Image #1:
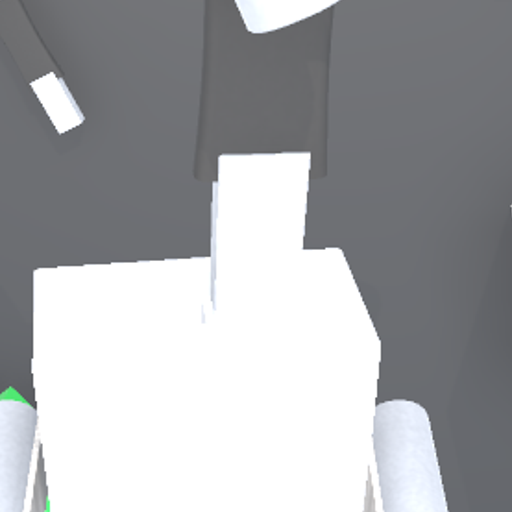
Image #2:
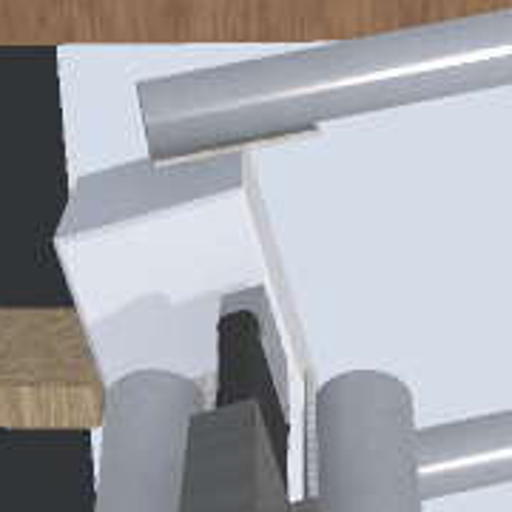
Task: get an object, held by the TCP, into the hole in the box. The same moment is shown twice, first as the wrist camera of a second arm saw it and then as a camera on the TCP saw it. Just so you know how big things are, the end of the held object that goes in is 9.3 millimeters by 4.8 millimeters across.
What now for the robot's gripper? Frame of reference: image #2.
Shift the object 2.7 mm left and 11.5 mm farther from the camera. Then slide it straight in.
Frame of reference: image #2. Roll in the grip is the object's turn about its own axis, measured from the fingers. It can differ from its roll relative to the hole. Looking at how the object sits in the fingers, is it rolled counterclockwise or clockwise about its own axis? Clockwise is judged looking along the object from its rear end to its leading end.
counterclockwise
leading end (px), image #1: [252, 307]
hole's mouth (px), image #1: [159, 313]
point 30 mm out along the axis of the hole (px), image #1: [149, 69]
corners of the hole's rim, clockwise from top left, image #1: [114, 302], [201, 296], [206, 324], [116, 330]
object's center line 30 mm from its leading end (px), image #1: [266, 48]
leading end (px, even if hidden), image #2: [254, 328]
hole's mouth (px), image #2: [230, 413]
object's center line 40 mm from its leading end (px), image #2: [252, 461]
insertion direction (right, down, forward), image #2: [-0.02, -0.34, 0.94]
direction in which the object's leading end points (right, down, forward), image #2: [-0.01, -0.31, 0.95]
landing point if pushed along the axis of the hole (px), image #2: [254, 317]
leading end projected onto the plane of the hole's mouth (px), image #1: [252, 334]
